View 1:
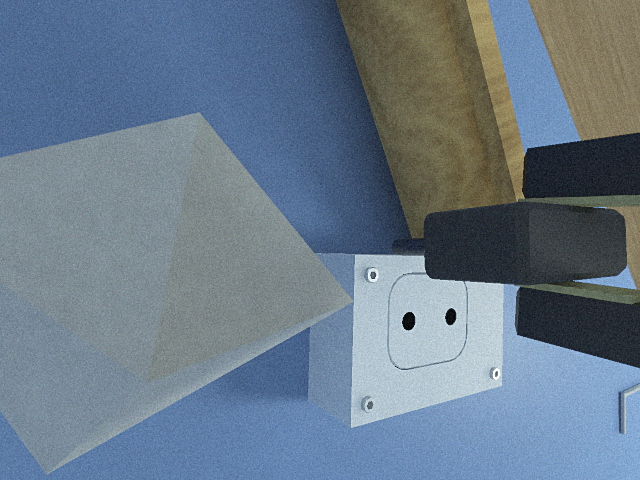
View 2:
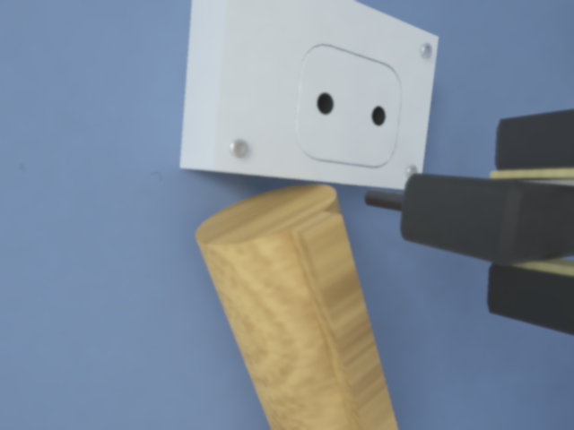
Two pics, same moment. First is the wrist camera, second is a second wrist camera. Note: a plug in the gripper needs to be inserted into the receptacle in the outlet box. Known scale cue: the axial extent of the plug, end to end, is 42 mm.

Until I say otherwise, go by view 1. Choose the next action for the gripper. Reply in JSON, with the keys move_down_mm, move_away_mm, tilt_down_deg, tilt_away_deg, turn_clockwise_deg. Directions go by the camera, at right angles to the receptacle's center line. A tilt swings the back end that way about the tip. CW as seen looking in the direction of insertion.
{"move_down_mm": 20.9, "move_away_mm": 14.3, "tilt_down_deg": 1, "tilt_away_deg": 1, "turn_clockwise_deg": 2}
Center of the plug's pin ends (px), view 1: (421, 246)
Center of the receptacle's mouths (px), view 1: (430, 318)
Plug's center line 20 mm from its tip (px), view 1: (483, 245)
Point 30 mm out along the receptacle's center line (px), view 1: (523, 338)
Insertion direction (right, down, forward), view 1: [-0.54, 0.00, 0.84]
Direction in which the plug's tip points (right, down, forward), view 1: [-0.52, 0.03, 0.85]
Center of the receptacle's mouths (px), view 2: (353, 110)
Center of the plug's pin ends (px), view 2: (393, 198)
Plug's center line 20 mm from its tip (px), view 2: (459, 207)
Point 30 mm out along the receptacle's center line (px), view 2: (451, 96)
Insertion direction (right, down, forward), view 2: [-0.54, -0.12, 0.83]
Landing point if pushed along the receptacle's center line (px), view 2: (376, 196)
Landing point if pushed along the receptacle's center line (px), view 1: (404, 246)

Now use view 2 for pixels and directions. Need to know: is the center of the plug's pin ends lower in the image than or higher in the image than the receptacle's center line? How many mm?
24 mm lower

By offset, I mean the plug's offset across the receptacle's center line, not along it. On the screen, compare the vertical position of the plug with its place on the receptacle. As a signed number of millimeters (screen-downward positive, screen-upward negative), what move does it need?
-24 mm

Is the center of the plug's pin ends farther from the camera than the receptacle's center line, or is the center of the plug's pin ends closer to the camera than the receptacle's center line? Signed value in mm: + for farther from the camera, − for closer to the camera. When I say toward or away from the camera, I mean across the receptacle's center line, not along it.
9

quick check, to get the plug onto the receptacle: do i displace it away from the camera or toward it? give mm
toward the camera, 9 mm

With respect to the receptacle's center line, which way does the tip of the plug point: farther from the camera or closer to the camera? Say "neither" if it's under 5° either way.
neither
